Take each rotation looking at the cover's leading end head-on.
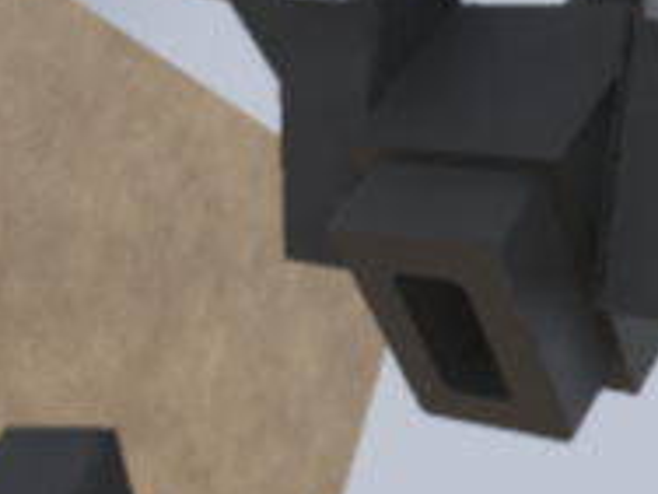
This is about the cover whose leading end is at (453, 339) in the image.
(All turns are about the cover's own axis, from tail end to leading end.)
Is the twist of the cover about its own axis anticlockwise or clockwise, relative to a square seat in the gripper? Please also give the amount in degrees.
5° anticlockwise
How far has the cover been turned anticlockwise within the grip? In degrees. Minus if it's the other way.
+5
